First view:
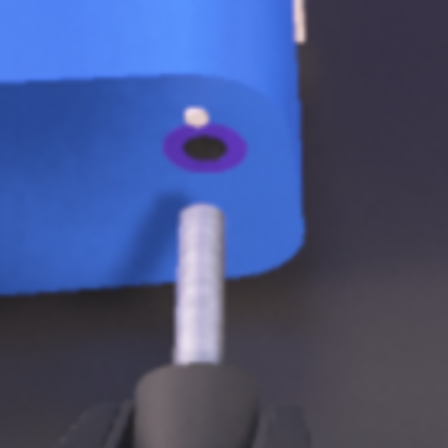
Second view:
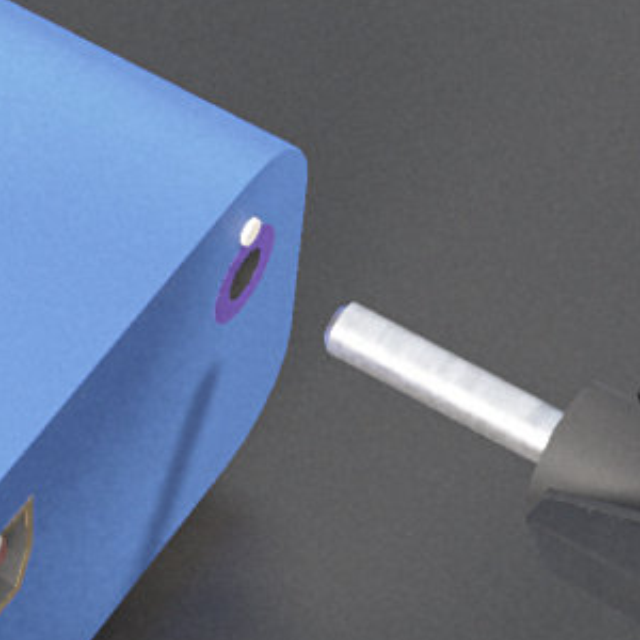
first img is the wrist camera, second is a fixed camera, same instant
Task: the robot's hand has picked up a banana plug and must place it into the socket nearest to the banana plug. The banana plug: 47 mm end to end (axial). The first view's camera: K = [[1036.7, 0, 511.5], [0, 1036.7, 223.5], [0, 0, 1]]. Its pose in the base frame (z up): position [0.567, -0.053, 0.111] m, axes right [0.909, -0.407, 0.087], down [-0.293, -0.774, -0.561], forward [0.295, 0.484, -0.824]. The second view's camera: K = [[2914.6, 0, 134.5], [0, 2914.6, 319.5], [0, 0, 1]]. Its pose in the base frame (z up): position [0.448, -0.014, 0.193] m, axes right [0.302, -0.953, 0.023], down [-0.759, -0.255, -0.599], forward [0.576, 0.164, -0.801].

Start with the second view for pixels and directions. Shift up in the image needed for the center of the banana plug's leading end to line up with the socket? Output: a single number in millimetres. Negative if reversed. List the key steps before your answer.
Leading end at [334, 323], socket at [244, 274]
Gap along the axis ≈ 7.5 mm
Pushed straight in, it lands at [243, 275]
Its miss has a component of 1.5 px down in the image
Scale that way ≈ 14.17 px/mm
Offset = 1.5 / 14.17 = 0.1 mm
So: +0.1

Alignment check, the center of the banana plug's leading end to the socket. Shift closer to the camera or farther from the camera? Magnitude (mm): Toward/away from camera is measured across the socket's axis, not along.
0.0 mm

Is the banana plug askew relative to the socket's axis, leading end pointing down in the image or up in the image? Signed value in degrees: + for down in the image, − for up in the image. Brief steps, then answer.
Leading end at [334, 323]
20 mm back along its center line: [587, 457]
If it were straight, that would be at [587, 457]
The difference has a component of 0.0 px up in the image
At about 14.79 px/mm, that's 0.0 / 14.79 = 0.0 mm
Its rear end leans asin(0.0 / 20) = 0° that way
So: 0
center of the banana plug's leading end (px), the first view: [203, 212]
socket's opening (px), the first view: [205, 148]
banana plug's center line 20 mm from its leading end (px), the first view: [198, 410]
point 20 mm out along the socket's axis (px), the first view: [201, 330]
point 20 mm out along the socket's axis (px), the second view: [491, 404]
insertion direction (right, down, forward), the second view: [-0.83, -0.45, 0.31]
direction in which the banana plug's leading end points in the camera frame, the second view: [-0.83, -0.45, 0.32]
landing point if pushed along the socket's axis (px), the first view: [204, 149]
